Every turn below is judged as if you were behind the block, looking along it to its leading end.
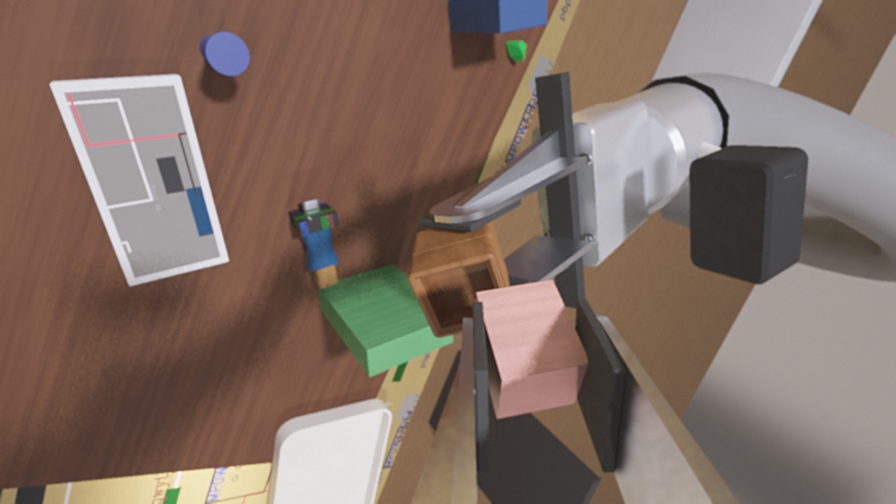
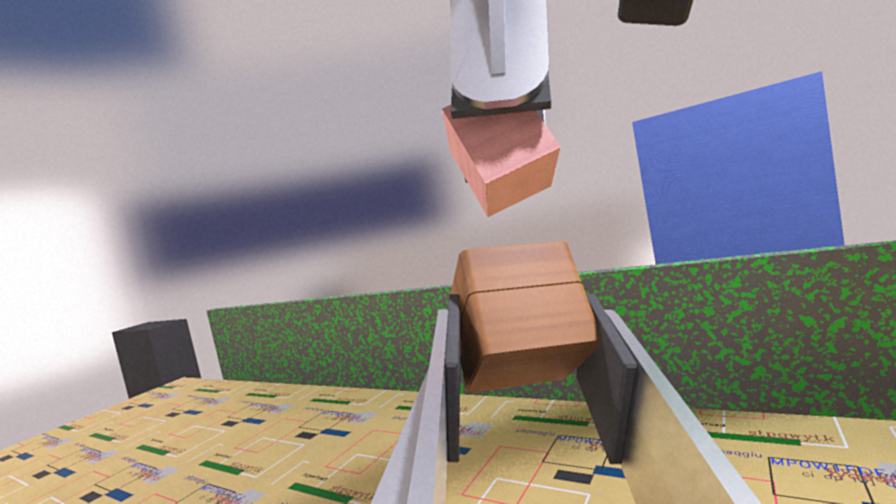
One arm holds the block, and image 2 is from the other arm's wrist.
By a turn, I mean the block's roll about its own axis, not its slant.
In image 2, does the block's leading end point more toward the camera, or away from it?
toward
